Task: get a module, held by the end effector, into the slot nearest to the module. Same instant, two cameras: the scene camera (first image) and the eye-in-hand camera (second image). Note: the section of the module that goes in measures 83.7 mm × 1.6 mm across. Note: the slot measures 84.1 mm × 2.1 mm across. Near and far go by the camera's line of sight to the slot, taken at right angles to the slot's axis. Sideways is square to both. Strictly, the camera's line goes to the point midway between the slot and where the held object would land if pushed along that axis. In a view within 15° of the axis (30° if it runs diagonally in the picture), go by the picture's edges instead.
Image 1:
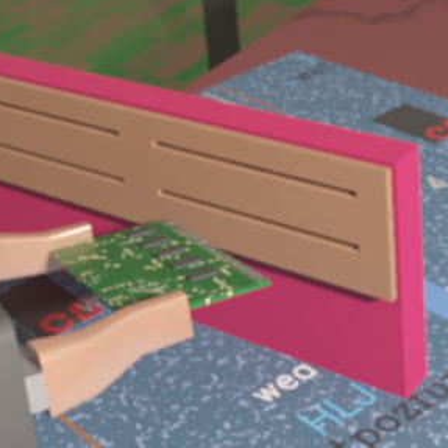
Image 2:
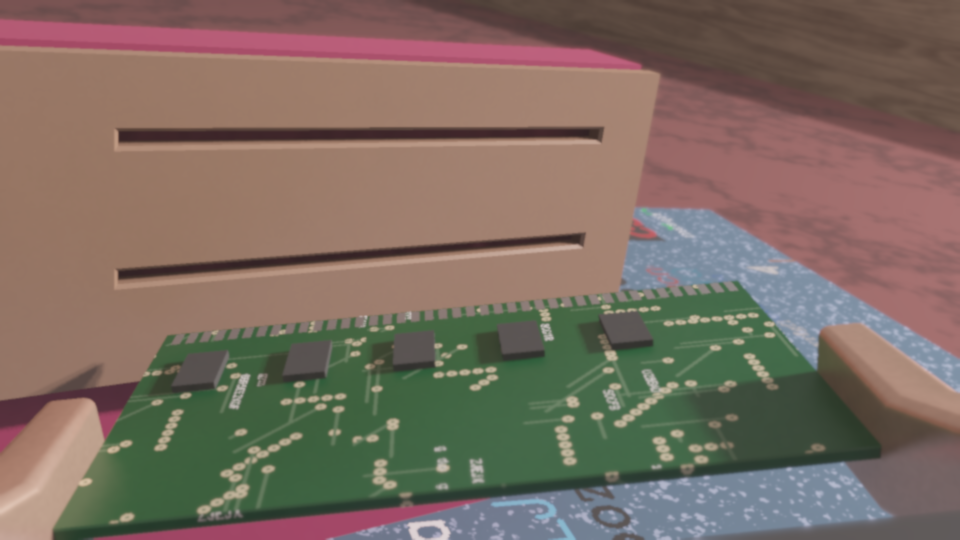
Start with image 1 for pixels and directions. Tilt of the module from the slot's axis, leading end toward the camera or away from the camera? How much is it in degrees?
toward, 21°
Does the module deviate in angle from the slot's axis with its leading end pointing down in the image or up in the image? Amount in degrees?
down, 20°
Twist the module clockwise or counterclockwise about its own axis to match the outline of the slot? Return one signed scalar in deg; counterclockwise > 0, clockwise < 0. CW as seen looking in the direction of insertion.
-12
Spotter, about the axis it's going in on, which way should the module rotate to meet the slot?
Clockwise
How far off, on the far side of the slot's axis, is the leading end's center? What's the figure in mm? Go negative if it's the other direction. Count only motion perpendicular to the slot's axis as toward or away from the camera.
0.0
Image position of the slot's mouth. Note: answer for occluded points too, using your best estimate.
[252, 218]
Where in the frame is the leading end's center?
[214, 248]
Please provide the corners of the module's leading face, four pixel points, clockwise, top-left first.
[169, 219], [267, 278], [268, 282], [170, 223]
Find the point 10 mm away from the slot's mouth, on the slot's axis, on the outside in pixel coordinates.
[236, 231]
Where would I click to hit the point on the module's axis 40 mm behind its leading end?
[107, 279]
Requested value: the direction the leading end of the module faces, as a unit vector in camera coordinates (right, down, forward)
[0.94, -0.20, 0.29]
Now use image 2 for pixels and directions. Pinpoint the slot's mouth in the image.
[383, 256]
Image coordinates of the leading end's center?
[455, 312]
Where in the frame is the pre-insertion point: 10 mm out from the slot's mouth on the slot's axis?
[411, 278]
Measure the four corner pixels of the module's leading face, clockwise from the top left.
[181, 333], [724, 281], [724, 291], [183, 343]
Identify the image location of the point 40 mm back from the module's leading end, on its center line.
[468, 453]
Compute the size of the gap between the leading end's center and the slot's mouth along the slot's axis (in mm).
23.4 mm
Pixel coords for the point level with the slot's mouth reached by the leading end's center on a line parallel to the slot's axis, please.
[383, 256]
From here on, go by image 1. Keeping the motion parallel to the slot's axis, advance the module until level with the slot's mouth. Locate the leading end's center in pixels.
[252, 218]
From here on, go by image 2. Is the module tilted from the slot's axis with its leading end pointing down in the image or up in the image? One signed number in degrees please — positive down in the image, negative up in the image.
-16
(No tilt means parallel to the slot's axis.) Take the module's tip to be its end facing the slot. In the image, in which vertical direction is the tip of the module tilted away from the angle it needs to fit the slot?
Up
